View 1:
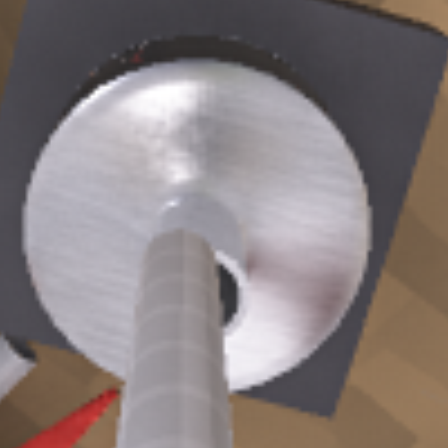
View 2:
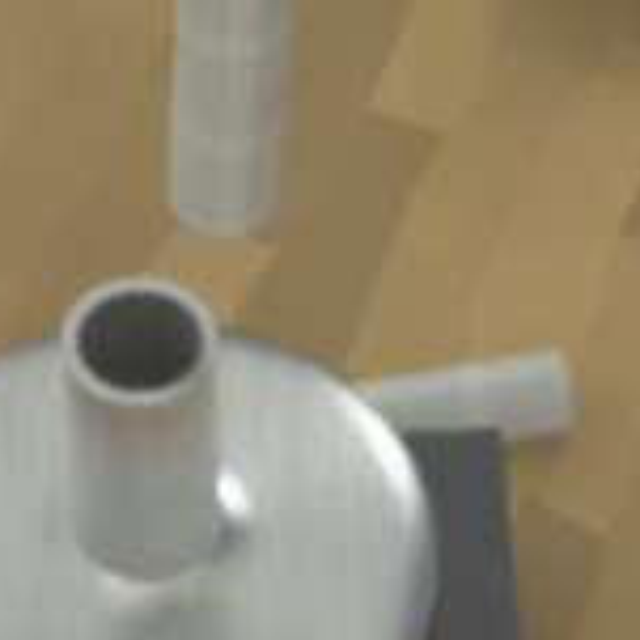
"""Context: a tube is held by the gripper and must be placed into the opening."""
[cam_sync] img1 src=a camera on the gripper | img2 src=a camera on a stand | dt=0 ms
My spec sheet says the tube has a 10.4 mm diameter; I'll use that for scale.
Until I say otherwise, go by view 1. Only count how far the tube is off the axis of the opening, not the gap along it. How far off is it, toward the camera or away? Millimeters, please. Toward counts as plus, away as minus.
+9.6 mm
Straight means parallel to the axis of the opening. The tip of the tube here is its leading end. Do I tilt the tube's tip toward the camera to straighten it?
Yes.
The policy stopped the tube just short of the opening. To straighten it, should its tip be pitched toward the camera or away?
Its tip should be pitched toward the camera.
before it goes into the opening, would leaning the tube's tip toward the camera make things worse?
no
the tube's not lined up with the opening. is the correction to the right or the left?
to the right
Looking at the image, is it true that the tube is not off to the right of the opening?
Yes
